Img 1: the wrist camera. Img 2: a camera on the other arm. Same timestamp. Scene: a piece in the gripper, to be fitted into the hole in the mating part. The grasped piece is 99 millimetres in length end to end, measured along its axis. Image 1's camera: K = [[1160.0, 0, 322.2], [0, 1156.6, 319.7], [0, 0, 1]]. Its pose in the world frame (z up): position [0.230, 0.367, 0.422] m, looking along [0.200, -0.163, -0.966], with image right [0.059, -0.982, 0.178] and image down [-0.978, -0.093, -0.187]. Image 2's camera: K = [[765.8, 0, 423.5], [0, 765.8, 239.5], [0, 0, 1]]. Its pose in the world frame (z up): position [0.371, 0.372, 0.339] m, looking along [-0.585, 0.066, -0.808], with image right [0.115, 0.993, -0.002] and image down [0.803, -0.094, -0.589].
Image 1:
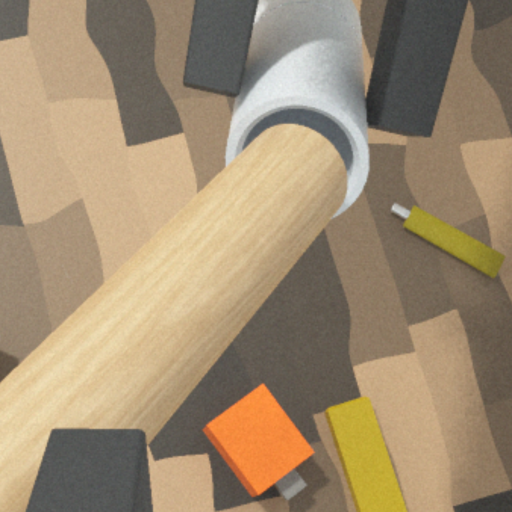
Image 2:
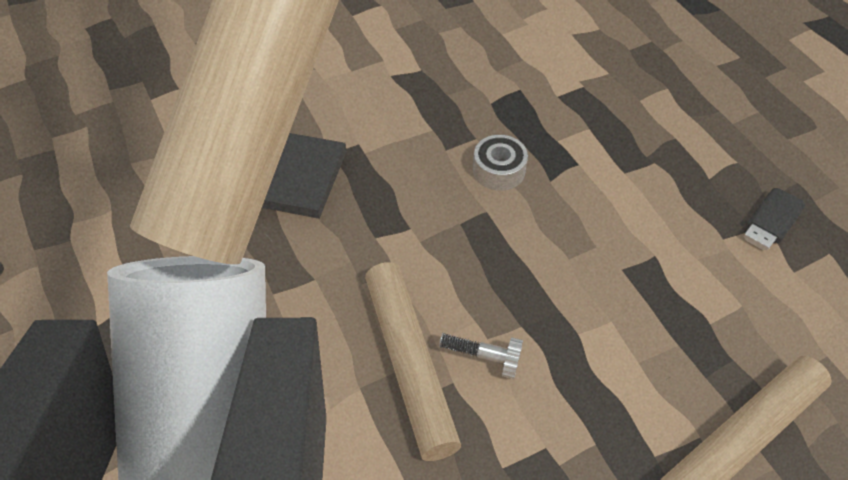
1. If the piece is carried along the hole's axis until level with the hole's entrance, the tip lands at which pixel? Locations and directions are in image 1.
(297, 164)

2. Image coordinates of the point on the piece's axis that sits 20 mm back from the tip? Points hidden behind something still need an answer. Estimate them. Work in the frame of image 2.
(229, 129)

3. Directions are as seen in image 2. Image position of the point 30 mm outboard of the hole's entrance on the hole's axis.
(181, 82)

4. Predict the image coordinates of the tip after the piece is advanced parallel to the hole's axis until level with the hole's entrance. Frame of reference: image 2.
(187, 268)

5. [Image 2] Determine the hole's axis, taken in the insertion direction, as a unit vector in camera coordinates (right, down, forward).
[-0.01, 0.99, 0.14]

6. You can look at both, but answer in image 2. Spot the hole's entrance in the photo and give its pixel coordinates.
(188, 268)

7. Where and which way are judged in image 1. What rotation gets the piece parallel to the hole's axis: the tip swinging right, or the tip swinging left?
Left

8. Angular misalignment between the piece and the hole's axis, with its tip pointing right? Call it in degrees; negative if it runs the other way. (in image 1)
21

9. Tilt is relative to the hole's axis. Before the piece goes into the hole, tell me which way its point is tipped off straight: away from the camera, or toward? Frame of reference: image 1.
Toward

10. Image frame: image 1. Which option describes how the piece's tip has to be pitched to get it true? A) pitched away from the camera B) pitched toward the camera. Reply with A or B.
A

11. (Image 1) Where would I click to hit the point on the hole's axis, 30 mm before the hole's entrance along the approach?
(292, 251)

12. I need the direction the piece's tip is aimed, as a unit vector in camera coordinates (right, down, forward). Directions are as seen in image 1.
[0.37, -0.52, 0.77]

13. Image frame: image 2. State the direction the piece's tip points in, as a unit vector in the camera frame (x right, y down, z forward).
[-0.36, 0.93, 0.04]

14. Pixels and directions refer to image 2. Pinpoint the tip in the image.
(186, 244)

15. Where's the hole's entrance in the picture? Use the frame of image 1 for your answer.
(297, 163)

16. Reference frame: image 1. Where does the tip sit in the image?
(297, 174)

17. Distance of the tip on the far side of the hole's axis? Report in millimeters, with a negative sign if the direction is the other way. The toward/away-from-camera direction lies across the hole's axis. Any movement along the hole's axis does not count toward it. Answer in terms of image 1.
0.1
